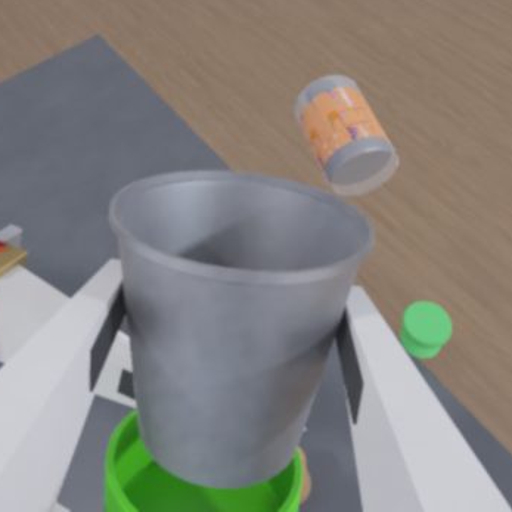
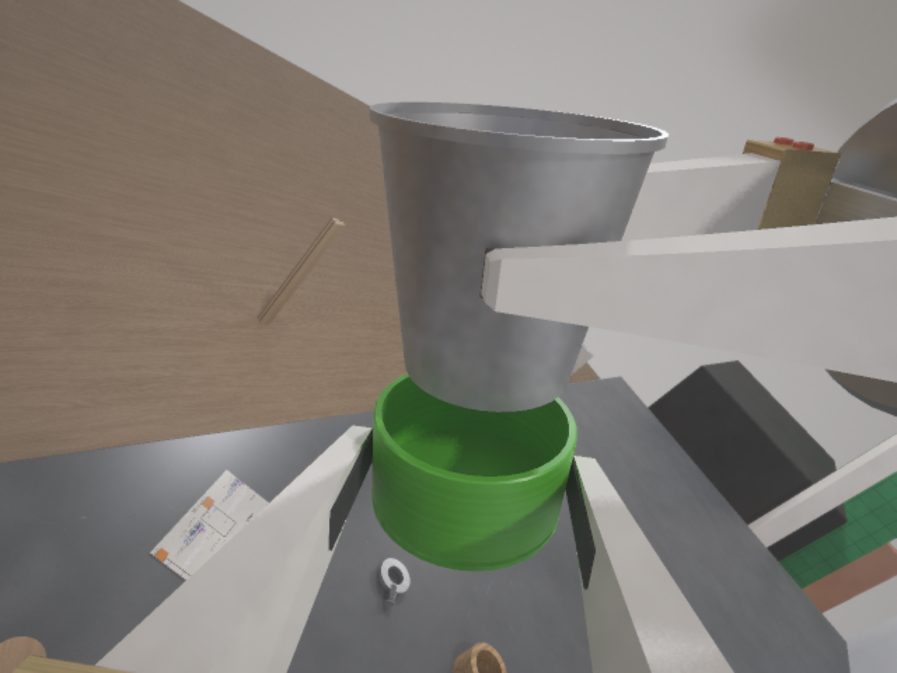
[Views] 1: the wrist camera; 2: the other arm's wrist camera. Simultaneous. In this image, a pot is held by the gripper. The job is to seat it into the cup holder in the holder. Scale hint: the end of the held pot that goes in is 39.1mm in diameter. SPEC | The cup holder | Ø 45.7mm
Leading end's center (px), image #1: (218,422)
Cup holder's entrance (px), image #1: (204,454)
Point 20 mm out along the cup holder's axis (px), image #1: (211,388)
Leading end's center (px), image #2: (486,365)
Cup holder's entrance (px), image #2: (475,413)
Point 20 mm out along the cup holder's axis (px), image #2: (484,340)
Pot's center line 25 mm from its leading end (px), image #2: (498,266)
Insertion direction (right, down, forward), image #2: [-0.08, 0.89, 0.45]
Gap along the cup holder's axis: 12.0 mm
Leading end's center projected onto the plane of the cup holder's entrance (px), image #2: (480,406)
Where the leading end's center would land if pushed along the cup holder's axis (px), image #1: (214,461)
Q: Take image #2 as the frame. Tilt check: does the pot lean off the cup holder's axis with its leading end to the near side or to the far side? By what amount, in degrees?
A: Near side, 0.2°
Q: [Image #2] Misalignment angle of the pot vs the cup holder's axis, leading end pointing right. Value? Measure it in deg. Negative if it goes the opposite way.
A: 0.3
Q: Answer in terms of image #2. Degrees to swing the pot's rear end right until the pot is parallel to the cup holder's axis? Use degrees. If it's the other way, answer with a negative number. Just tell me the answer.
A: 0.3
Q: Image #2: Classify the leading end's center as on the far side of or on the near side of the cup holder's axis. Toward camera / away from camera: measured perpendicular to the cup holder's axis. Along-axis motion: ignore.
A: Far side
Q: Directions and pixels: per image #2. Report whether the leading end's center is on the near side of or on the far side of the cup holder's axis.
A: Far side
